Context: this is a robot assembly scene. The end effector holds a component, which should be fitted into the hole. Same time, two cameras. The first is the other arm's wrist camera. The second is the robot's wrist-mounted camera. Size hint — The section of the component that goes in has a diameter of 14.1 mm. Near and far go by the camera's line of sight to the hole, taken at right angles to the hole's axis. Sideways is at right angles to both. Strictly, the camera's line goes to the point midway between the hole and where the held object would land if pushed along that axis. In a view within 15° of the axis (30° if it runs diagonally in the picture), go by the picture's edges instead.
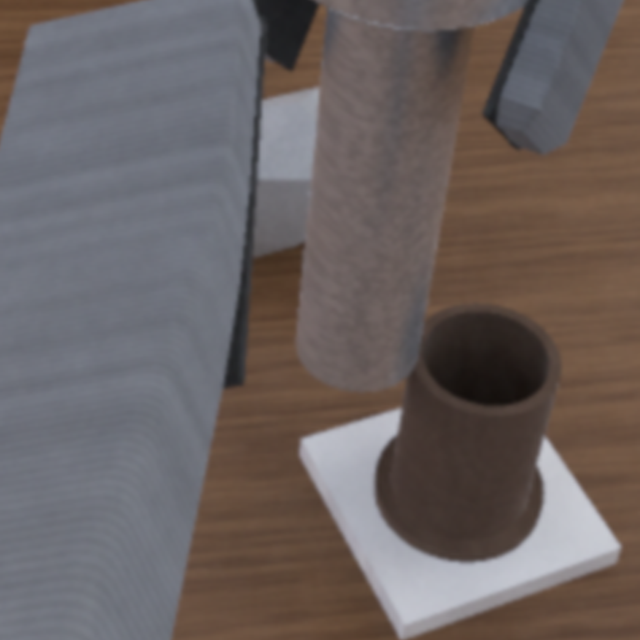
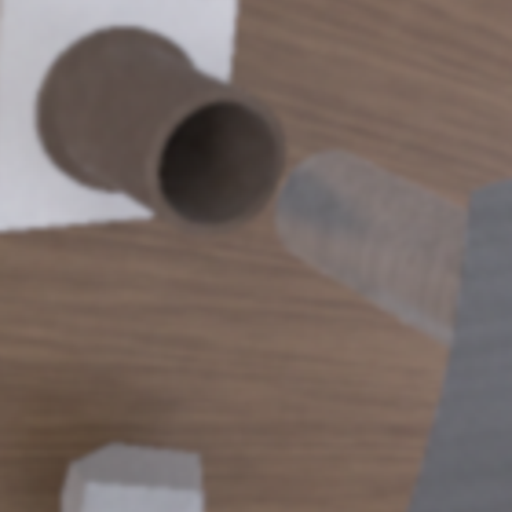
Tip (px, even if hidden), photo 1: (356, 354)
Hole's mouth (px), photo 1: (486, 357)
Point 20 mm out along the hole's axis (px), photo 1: (513, 232)
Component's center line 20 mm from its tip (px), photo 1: (373, 227)
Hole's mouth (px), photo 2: (219, 163)
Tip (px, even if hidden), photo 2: (319, 201)
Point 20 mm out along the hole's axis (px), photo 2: (315, 217)
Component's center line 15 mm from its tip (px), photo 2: (391, 240)
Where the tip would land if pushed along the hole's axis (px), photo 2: (318, 201)
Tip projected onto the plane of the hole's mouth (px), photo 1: (356, 355)
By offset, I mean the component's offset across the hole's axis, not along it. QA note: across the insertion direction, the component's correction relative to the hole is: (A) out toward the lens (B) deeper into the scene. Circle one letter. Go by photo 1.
B
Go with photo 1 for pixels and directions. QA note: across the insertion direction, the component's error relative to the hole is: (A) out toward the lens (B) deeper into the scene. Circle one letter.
A
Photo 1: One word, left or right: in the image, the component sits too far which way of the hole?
left
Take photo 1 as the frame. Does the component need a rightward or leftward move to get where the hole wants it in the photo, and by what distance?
Rightward, 14.8 mm
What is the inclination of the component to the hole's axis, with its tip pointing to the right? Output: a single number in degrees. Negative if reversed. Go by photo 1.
0
